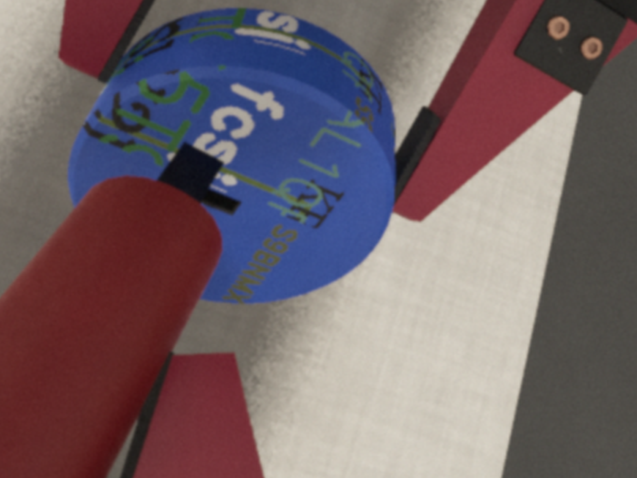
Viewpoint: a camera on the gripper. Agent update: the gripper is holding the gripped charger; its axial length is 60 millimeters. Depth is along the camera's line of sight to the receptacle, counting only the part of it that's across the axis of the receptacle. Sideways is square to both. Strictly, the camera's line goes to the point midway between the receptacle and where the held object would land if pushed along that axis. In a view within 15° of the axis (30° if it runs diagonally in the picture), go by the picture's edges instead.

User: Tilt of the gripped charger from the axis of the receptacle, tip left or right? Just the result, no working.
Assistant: right
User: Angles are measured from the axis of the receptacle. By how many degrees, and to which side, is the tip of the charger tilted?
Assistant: 9° to the right
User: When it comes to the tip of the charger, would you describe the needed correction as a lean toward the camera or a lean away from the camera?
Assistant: Toward
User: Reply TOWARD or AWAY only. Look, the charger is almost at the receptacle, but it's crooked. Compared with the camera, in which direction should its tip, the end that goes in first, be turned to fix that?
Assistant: TOWARD
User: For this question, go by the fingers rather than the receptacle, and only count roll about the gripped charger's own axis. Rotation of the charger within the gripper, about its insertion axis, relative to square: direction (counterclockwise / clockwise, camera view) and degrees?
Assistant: clockwise, 30°
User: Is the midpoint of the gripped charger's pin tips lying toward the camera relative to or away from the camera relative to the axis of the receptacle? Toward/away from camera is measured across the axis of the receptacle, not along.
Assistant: toward
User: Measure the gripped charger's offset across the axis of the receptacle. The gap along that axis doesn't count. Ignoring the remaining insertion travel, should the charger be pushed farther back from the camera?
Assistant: Yes.
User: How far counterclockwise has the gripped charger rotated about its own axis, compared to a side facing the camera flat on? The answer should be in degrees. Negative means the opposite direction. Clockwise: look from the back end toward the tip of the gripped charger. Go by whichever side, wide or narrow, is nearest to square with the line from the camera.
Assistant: +3
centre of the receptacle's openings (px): [195, 224]
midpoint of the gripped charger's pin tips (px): [186, 184]
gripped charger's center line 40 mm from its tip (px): [32, 418]
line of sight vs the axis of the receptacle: 46°
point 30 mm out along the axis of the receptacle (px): [143, 389]
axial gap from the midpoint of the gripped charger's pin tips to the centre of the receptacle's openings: 6.3 mm
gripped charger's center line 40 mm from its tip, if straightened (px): [95, 443]
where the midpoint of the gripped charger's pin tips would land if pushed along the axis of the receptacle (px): [196, 156]
